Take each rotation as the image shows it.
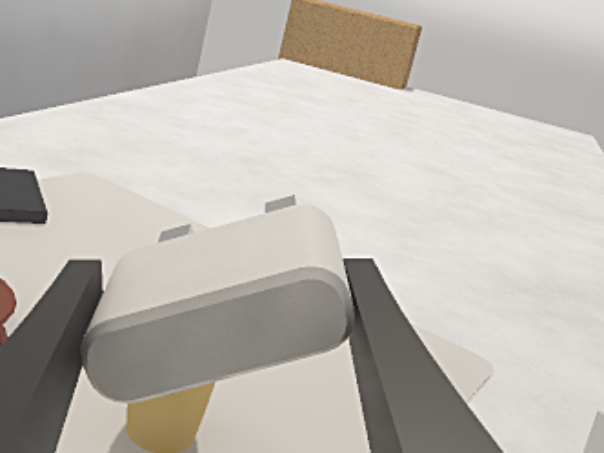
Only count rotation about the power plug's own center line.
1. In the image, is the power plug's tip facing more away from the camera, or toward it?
Away
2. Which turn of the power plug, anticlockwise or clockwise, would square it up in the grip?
Clockwise
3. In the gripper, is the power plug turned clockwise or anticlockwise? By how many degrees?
17° anticlockwise
